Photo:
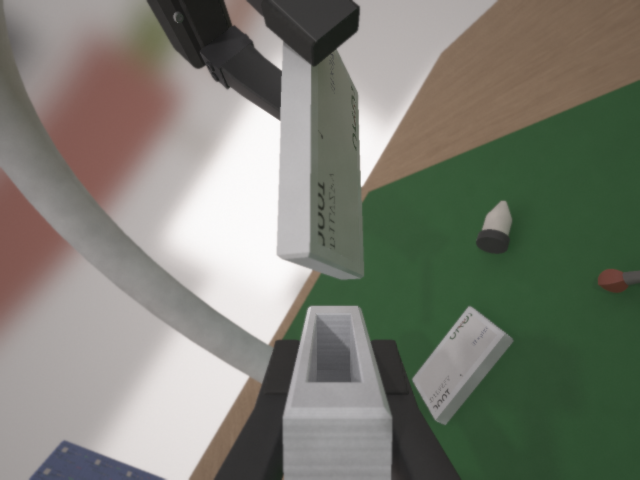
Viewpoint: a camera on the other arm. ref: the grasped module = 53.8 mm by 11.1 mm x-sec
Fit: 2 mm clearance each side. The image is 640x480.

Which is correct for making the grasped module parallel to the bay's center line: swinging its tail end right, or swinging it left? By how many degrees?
0 degrees

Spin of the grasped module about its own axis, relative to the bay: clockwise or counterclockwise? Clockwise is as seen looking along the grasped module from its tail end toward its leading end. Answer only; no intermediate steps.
Clockwise

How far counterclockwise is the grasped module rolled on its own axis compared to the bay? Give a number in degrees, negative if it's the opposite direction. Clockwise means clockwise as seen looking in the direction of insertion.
-22

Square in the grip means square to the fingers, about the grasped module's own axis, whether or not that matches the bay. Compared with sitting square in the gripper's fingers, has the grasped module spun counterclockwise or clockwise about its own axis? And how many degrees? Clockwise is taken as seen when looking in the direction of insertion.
22 degrees clockwise

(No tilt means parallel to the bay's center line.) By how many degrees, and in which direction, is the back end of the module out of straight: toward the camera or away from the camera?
20°, away from the camera

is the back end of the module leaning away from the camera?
yes
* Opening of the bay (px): (334, 339)
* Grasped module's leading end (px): (328, 270)
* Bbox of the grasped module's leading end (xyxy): [281, 257, 360, 279]
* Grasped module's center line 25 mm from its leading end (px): (327, 205)
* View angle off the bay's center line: 67 degrees
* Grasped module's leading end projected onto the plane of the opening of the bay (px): (328, 337)
